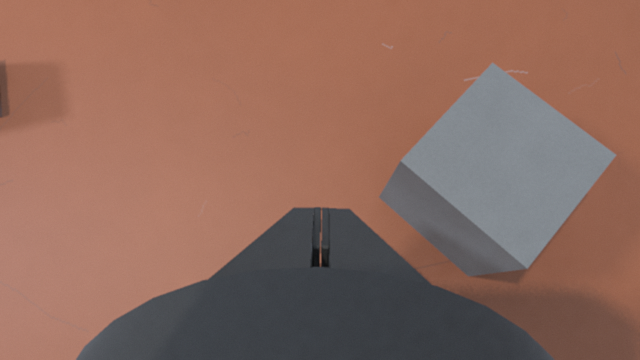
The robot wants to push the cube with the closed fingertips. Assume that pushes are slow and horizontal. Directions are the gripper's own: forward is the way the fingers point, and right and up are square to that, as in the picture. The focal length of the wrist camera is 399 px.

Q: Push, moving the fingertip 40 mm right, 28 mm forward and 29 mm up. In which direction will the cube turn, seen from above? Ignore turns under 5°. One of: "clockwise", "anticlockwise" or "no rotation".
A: clockwise

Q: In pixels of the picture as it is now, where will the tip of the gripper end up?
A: (453, 102)

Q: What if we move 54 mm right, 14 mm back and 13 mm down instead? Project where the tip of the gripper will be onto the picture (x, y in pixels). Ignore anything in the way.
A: (520, 297)

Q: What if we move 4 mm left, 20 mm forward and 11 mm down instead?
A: (308, 217)
